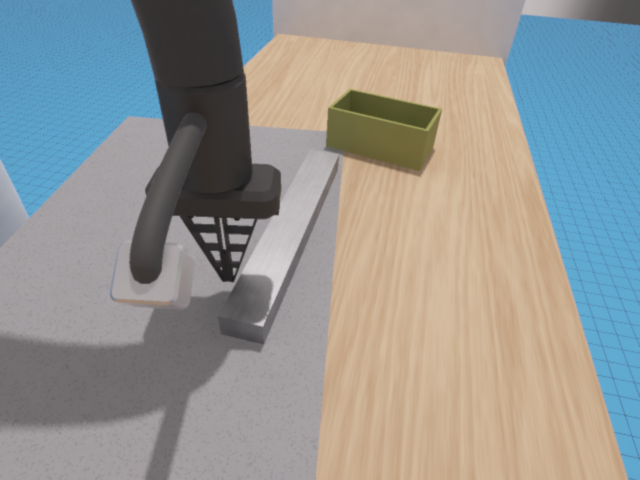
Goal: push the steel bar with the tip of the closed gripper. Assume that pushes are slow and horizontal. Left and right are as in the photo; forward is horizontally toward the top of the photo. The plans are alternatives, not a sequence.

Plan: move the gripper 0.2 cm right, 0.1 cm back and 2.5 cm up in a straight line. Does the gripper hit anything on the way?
No

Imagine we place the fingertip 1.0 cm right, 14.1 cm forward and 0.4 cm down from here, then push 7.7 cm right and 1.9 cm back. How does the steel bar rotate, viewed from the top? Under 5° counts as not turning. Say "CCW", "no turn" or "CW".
CW

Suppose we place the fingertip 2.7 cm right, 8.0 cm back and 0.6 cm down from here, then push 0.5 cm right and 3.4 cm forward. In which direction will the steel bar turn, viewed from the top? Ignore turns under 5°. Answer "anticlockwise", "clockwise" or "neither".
neither

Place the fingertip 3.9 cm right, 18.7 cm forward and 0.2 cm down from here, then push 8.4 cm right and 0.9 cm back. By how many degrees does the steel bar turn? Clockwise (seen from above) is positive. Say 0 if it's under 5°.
23

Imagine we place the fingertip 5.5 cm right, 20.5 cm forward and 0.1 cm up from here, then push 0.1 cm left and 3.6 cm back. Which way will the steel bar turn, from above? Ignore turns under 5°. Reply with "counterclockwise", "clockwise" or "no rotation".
no rotation

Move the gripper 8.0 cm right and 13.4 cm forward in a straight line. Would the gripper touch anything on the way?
Yes.

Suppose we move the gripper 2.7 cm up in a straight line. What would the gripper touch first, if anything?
Nothing

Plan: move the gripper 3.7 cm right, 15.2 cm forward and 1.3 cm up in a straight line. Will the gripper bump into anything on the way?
No.
